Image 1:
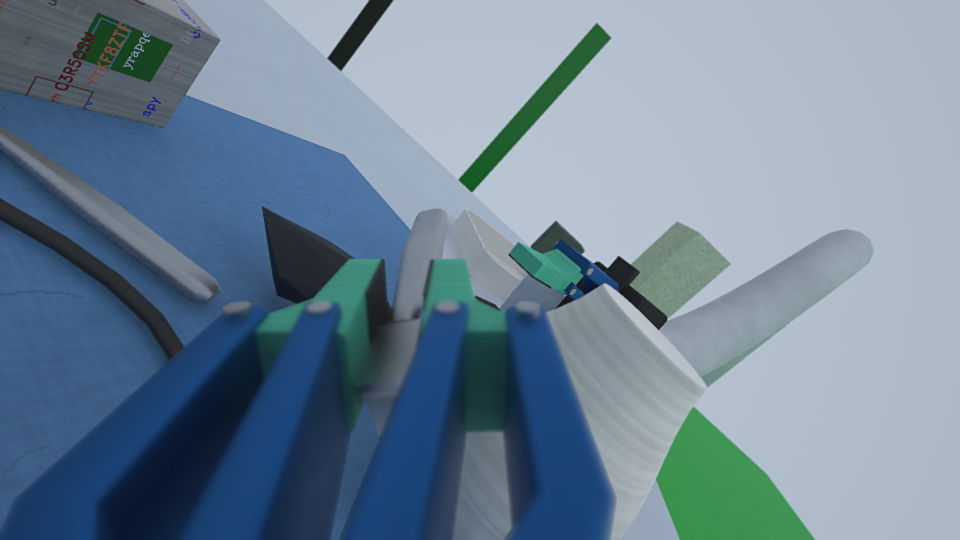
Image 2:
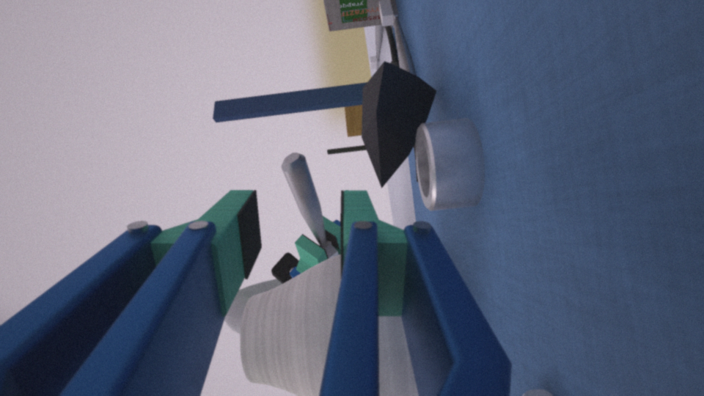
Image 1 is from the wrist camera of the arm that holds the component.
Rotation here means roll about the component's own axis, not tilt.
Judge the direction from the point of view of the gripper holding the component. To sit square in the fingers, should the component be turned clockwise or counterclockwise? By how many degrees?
Clockwise, 12°

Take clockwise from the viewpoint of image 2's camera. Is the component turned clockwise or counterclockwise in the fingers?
Clockwise

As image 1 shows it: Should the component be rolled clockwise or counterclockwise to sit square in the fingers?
Clockwise

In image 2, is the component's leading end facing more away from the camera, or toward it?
Toward
